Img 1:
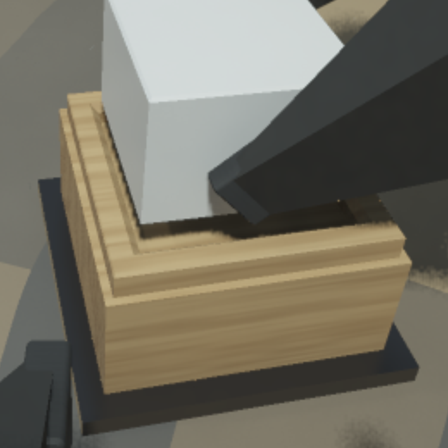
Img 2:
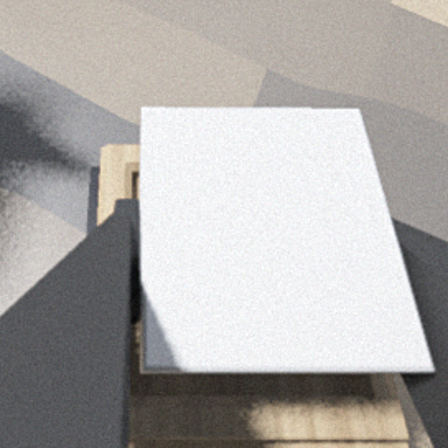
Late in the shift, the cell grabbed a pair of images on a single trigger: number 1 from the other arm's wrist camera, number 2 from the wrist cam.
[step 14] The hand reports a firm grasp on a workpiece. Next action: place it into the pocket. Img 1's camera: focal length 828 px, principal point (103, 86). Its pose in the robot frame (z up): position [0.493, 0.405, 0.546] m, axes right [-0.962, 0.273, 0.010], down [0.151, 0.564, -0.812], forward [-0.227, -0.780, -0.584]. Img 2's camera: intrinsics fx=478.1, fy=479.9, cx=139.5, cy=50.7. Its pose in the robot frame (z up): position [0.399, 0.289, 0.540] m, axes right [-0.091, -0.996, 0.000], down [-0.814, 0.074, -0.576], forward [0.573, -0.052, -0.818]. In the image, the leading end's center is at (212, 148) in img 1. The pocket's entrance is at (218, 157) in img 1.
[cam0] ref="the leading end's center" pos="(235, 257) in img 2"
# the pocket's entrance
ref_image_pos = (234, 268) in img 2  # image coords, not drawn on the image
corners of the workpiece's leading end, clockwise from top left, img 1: (104, 102), (268, 87), (338, 201), (142, 223)
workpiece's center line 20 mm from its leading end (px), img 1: (221, 81)
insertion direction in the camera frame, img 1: [-0.01, 0.81, 0.58]
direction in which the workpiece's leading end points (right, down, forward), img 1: [-0.02, 0.82, 0.57]
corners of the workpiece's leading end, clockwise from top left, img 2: (142, 167), (309, 167), (351, 368), (143, 368)
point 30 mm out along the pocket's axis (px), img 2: (258, 236)
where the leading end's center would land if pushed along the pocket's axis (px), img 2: (233, 260)
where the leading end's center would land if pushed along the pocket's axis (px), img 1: (211, 158)
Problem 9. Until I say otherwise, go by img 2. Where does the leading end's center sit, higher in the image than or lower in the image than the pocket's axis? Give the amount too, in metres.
0.0019 m higher
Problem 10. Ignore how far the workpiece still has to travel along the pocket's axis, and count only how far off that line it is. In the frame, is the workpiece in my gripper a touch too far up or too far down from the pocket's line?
up
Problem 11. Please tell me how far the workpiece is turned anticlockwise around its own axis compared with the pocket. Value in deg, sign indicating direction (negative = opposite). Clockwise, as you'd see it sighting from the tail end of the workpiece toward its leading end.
0
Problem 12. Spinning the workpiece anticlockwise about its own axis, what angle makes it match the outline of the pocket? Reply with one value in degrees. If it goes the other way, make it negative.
0
